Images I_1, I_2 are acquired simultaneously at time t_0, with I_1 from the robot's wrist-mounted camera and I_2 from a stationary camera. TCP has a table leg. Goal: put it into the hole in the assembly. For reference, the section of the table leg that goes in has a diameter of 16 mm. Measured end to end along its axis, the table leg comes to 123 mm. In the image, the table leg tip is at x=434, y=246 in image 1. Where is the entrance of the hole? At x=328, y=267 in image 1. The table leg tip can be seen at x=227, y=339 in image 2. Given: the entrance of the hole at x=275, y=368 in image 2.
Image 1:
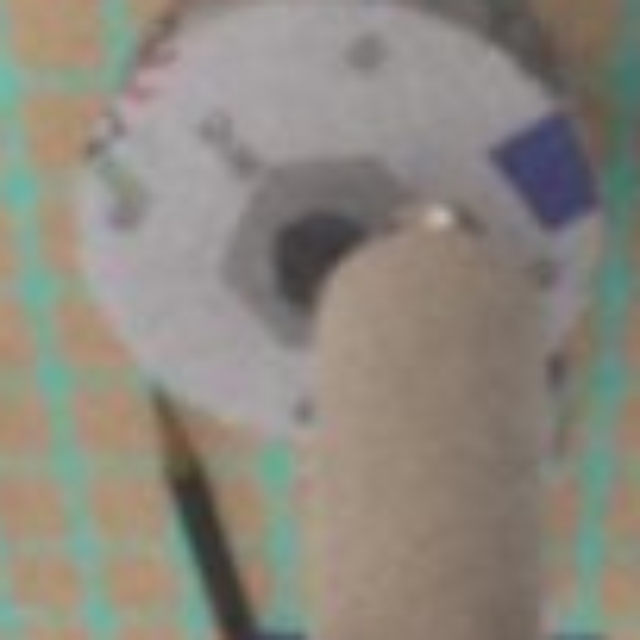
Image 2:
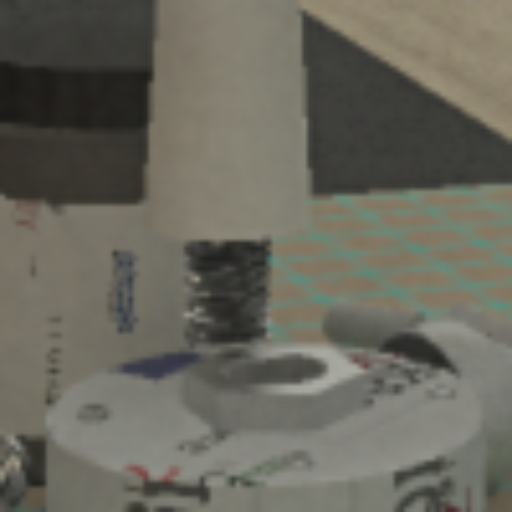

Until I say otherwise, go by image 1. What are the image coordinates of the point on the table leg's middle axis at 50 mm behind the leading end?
x=430, y=452
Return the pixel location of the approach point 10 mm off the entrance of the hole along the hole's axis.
x=322, y=303
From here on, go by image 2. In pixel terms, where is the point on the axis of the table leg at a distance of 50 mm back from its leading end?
x=228, y=75
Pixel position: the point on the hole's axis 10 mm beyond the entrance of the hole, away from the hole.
x=277, y=315
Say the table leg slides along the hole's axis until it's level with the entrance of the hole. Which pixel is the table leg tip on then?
x=227, y=347
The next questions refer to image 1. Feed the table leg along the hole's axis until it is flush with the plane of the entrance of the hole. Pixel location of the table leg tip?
x=434, y=241
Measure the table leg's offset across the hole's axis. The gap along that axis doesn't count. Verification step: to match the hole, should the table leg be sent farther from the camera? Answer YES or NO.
YES
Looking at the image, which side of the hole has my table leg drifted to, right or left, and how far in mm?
Right, 14.6 mm
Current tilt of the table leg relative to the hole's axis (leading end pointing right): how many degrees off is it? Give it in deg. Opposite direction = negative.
-1
